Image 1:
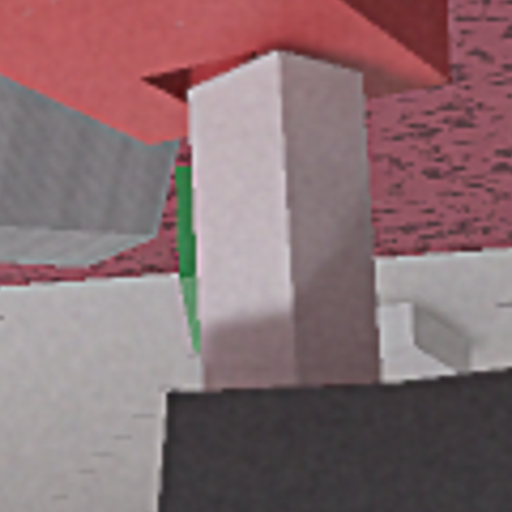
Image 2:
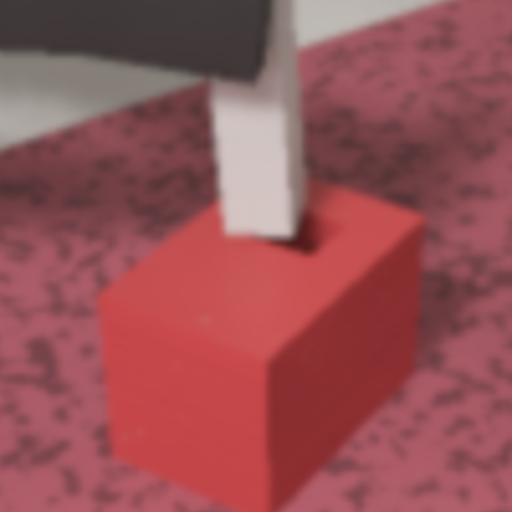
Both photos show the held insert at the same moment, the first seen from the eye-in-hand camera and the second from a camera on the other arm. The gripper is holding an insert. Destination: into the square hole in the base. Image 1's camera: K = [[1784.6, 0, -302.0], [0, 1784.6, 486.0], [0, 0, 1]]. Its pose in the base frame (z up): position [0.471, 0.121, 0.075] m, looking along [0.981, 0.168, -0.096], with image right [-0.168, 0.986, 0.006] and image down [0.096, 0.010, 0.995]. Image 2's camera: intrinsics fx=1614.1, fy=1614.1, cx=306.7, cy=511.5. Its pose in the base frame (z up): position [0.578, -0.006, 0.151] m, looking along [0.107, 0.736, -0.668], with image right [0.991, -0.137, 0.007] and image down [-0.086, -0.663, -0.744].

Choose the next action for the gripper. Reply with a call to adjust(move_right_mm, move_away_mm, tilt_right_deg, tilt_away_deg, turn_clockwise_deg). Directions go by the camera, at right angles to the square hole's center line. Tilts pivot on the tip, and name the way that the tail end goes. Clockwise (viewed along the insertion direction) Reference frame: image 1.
adjust(-4.1, 2.9, -1, 3, 20)
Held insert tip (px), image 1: [274, 81]
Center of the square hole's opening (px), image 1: [221, 80]
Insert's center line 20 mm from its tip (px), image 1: [288, 325]
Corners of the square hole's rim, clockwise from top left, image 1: [138, 78], [254, 51], [302, 82], [190, 106]
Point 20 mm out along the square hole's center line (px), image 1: [229, 320]
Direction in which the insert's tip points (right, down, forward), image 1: [0.00, -0.99, 0.15]
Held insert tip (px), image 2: [265, 215]
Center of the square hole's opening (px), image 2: [299, 231]
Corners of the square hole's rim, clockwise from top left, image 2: [251, 236], [288, 205], [347, 225], [310, 257]
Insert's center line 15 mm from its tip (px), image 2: [258, 120]
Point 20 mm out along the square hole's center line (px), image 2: [299, 101]
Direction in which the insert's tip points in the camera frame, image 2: [0.05, 0.73, 0.68]
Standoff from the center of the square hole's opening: 1.5 mm
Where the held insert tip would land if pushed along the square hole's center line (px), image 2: [266, 224]
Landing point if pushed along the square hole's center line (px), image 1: [273, 63]

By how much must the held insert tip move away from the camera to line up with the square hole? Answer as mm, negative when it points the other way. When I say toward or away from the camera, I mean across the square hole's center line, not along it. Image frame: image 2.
-1.7

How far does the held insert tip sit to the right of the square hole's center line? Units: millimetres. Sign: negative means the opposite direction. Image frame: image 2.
-4.7

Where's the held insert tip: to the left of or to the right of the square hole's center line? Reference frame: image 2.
Left
